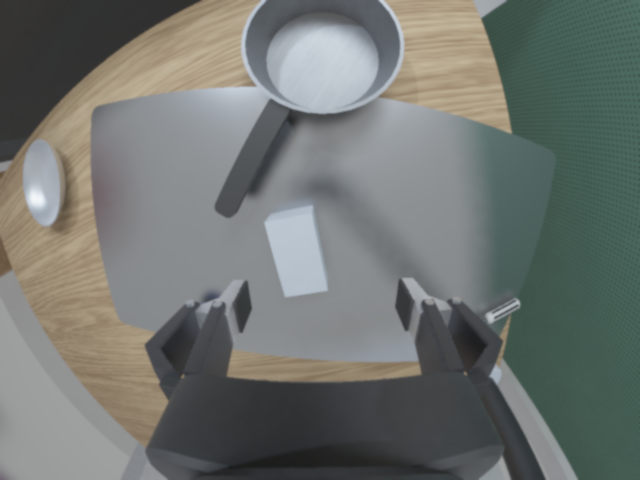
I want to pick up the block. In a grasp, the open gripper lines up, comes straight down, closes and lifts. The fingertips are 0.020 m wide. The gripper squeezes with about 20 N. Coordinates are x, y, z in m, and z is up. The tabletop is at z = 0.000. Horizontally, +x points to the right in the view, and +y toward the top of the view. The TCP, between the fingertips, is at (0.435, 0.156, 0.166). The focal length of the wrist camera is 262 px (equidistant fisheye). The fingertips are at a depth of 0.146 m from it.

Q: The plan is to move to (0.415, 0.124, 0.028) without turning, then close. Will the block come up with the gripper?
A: Yes

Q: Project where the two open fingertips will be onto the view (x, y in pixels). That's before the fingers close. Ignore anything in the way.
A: (266, 254) and (343, 253)

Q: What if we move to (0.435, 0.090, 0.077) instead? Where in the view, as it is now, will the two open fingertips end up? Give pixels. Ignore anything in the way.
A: (279, 305) and (365, 304)

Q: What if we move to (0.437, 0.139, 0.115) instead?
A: (270, 279) and (379, 277)

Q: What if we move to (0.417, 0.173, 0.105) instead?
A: (245, 234) and (355, 232)

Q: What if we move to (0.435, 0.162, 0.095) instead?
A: (270, 242) and (375, 241)

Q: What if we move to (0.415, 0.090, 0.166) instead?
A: (236, 369) and (354, 372)

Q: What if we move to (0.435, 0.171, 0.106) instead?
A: (267, 237) and (378, 236)

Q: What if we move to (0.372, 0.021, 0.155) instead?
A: (211, 402) and (299, 410)

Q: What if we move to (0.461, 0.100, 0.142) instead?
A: (301, 341) and (410, 336)
